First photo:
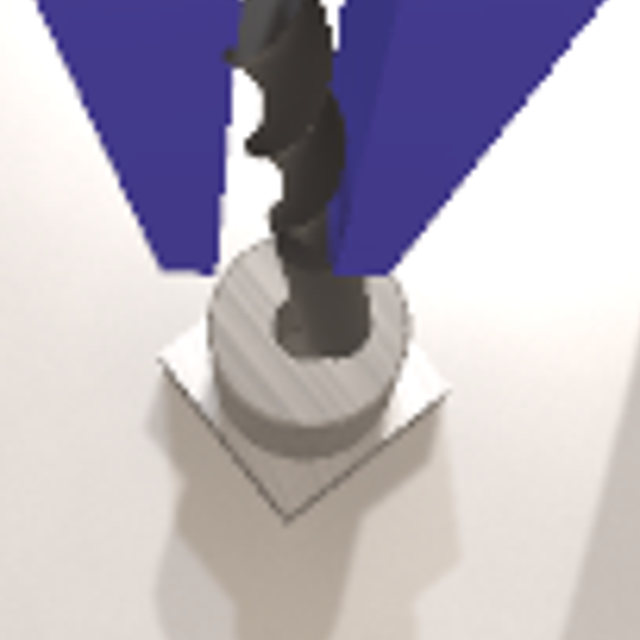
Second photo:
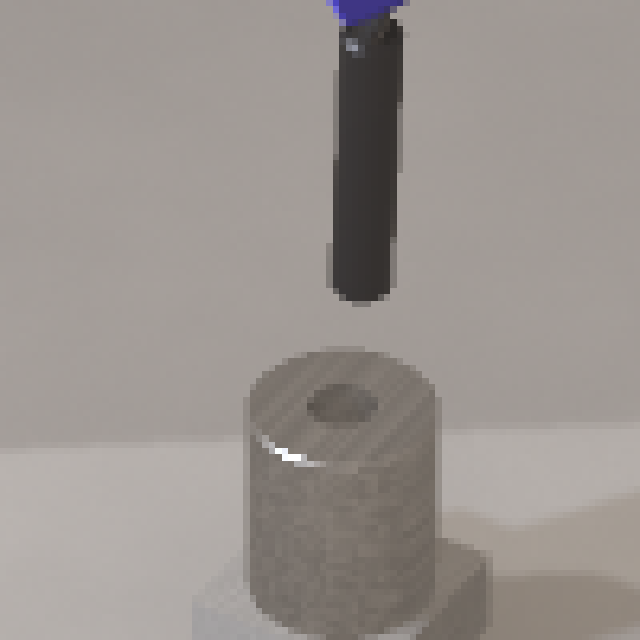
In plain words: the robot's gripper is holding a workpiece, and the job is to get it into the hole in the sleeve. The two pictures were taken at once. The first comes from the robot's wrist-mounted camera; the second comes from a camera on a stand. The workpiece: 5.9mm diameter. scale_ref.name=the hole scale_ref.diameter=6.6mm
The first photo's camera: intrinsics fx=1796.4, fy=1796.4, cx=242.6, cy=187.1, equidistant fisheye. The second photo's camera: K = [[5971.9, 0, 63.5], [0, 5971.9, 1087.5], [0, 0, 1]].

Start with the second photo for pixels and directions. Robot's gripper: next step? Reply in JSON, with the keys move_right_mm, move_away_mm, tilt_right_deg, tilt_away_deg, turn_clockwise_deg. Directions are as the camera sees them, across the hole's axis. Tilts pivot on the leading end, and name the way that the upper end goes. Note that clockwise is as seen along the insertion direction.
{"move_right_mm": -1.7, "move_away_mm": -2.8, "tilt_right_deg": -1, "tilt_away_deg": 5, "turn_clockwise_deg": 0}
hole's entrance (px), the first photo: [308, 326]
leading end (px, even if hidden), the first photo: [336, 326]
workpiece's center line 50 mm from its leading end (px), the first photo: [294, 134]
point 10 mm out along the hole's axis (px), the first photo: [311, 301]
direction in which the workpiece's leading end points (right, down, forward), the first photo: [0.10, 0.29, 0.95]
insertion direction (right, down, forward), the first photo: [0.01, 0.29, 0.96]
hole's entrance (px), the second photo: [342, 405]
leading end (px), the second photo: [361, 286]
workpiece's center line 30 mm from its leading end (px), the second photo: [371, 35]
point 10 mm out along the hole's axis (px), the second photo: [343, 321]
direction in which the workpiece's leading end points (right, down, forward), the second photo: [0.01, 0.65, 0.76]
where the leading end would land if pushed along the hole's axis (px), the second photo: [360, 387]
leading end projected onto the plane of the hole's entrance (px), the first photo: [332, 354]
